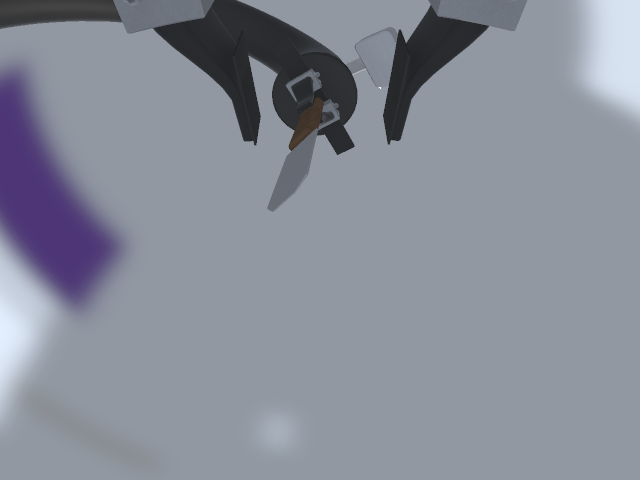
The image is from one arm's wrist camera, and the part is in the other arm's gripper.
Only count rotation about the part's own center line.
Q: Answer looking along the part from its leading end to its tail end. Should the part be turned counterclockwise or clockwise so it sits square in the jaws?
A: Clockwise
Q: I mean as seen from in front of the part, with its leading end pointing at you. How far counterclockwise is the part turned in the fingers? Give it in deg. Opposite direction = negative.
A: 15
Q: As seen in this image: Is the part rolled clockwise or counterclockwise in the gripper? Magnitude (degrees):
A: Counterclockwise, 15°
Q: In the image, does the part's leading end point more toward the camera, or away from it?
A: Toward
